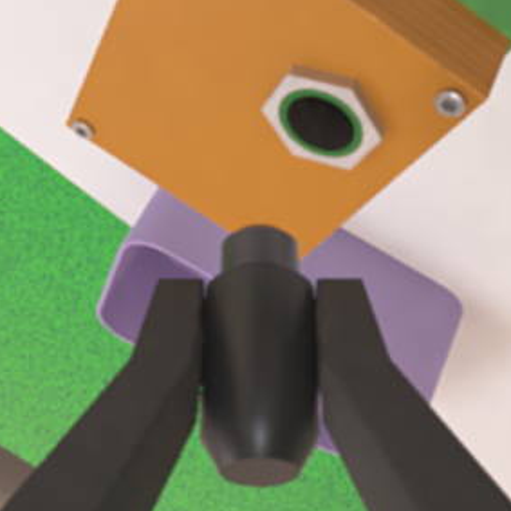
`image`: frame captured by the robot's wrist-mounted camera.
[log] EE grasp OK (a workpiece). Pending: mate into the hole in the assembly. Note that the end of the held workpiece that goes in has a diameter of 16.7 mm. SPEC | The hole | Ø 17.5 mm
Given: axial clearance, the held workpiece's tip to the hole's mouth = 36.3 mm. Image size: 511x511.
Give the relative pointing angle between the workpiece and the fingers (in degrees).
29

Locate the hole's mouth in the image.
[320, 124]

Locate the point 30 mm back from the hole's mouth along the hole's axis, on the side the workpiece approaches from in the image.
[270, 218]

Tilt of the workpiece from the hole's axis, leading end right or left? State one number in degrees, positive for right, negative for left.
-22

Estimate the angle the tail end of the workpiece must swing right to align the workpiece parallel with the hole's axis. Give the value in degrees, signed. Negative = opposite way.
-22

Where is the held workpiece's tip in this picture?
[260, 239]

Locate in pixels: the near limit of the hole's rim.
[332, 101]

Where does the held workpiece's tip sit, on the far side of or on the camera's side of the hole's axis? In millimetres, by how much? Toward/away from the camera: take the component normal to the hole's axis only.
0.1 mm to the camera's side

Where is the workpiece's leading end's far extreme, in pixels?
[253, 254]

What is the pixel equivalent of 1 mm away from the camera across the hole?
2.8

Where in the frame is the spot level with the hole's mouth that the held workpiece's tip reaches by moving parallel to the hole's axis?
[320, 124]

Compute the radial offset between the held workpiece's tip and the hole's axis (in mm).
0.1
